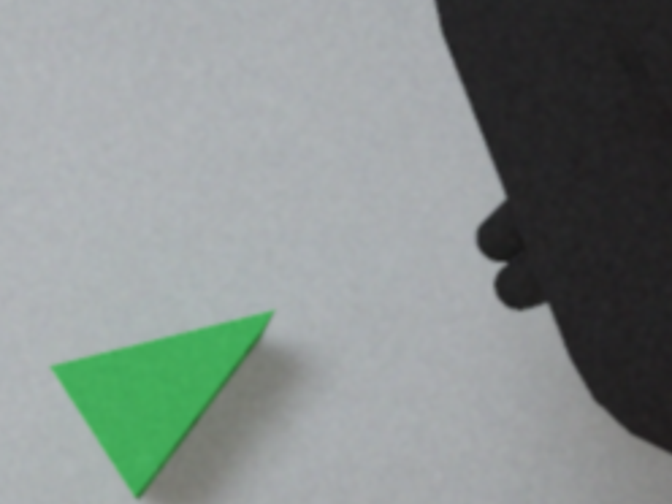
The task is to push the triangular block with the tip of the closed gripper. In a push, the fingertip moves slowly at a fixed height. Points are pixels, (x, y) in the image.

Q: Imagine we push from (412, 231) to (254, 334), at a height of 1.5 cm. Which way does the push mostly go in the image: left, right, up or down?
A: left

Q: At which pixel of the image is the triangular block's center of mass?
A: (154, 399)

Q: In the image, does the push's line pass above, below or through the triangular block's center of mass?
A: Through it

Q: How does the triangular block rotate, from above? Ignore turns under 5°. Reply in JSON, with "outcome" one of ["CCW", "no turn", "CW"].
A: {"outcome": "no turn"}
